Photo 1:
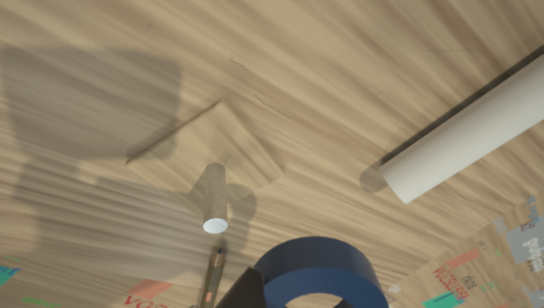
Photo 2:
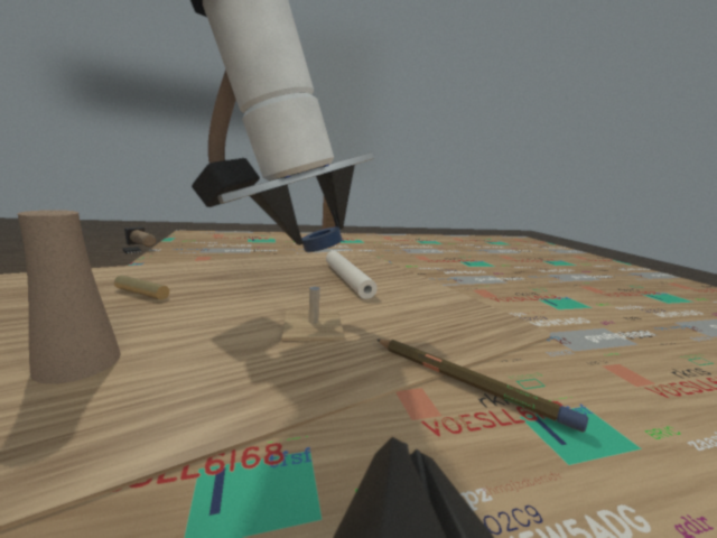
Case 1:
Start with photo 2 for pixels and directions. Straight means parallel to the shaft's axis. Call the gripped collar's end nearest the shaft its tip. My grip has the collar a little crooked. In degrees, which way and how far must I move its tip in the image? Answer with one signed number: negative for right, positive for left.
19.4°
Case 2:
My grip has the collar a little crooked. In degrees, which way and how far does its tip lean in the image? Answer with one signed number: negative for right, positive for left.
-19.4°
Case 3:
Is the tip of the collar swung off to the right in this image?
Yes.
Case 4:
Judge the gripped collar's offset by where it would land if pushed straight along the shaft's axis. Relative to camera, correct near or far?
Near
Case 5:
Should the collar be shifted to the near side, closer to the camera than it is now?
Yes
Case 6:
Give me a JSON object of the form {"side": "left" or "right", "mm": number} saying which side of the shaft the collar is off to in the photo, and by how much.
{"side": "right", "mm": 6.2}
